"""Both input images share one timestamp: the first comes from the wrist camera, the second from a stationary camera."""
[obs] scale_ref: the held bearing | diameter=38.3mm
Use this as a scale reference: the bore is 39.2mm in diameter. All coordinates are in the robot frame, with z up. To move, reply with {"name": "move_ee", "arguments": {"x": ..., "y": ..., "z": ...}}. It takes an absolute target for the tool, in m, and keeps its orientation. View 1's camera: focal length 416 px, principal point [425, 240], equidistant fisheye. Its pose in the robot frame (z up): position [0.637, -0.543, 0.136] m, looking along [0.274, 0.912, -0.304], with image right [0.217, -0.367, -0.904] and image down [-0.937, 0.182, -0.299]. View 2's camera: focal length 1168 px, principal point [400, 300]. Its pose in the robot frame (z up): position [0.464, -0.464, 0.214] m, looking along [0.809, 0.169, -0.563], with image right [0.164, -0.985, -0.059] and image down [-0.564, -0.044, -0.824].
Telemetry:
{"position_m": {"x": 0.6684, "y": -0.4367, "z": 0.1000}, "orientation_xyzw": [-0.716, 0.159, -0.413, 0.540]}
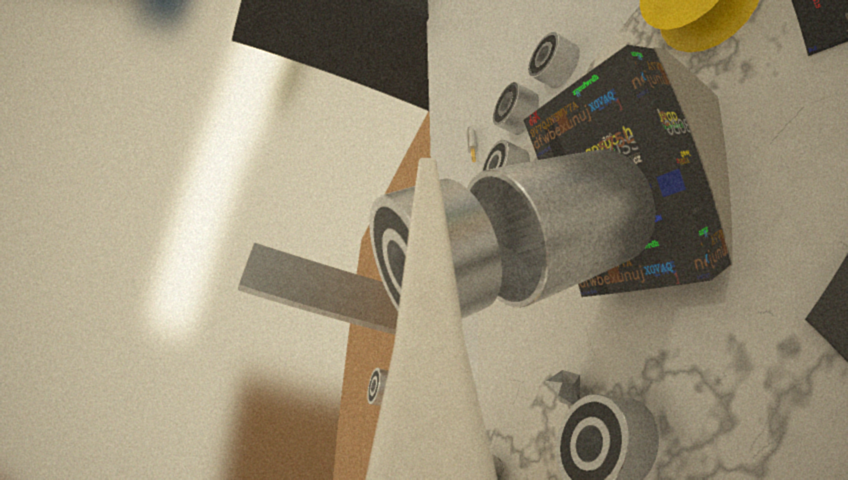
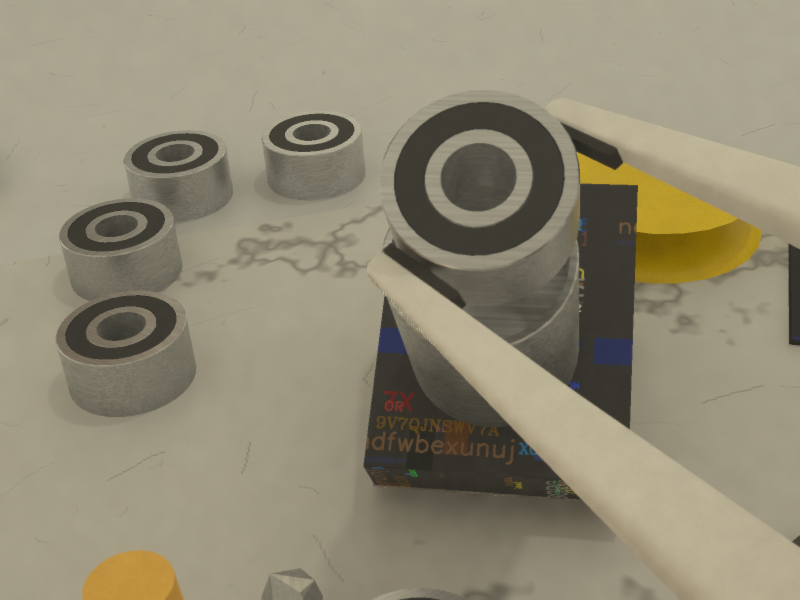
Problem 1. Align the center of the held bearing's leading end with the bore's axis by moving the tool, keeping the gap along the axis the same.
{"name": "move_ee", "arguments": {"x": 0.6668, "y": -0.4343, "z": 0.0990}}
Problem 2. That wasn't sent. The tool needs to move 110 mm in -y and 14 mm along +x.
{"name": "move_ee", "arguments": {"x": 0.6824, "y": -0.5467, "z": 0.1000}}
